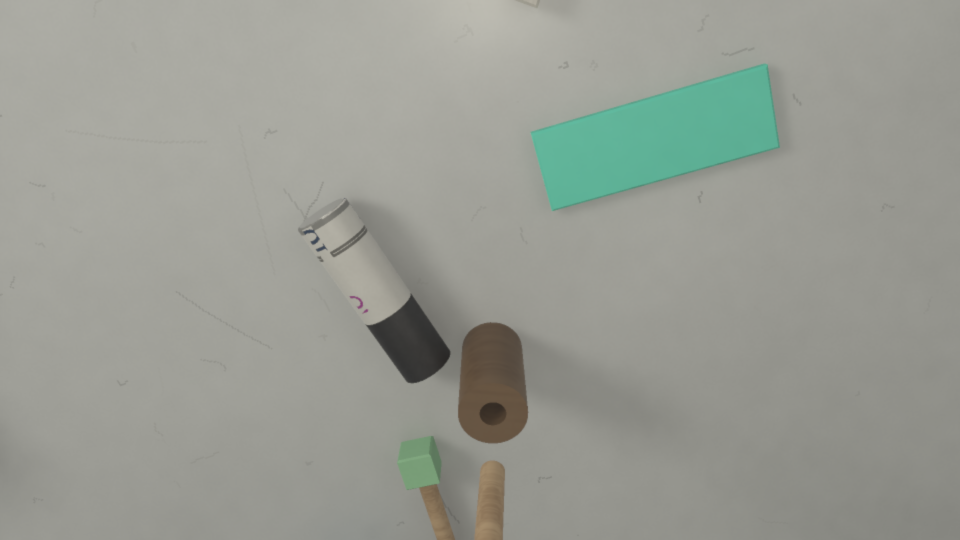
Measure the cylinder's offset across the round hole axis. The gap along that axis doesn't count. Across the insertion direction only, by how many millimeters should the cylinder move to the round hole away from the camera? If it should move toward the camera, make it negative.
-1.2 mm
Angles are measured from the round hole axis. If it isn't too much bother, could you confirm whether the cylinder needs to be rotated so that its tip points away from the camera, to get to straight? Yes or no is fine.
No
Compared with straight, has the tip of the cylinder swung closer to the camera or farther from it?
farther
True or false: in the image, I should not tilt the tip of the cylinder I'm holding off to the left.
False
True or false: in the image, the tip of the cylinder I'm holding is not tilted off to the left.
True
